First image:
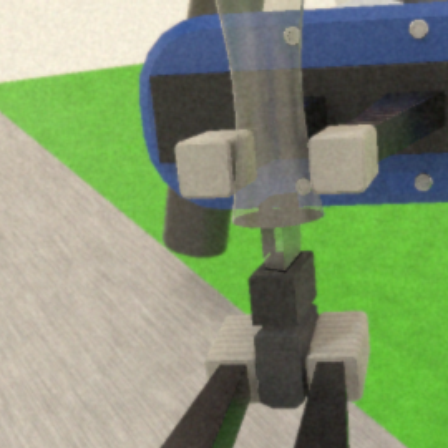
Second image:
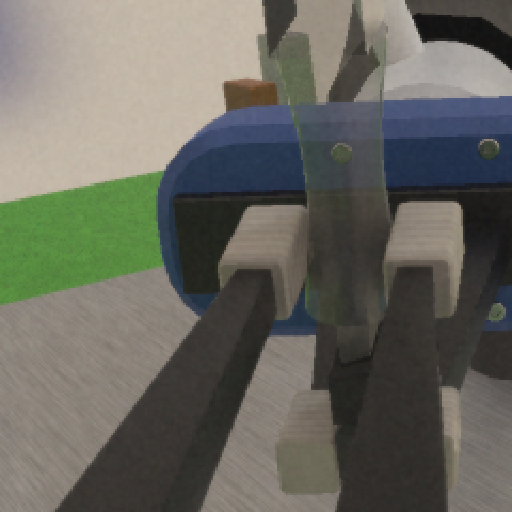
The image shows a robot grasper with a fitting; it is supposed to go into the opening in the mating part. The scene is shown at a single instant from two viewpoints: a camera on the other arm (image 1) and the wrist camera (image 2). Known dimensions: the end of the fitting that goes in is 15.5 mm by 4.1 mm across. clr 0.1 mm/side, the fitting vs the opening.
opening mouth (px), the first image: (282, 262)
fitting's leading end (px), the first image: (282, 261)
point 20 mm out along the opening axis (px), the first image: (272, 142)
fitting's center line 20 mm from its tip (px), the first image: (272, 141)
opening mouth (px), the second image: (362, 340)
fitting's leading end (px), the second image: (362, 339)
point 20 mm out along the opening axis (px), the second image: (349, 218)
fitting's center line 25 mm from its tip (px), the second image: (345, 184)
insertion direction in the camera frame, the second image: [0.06, 0.87, 0.48]
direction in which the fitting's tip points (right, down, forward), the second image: [0.06, 0.87, 0.48]
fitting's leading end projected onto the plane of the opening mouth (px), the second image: (362, 340)
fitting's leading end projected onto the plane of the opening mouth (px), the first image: (282, 262)
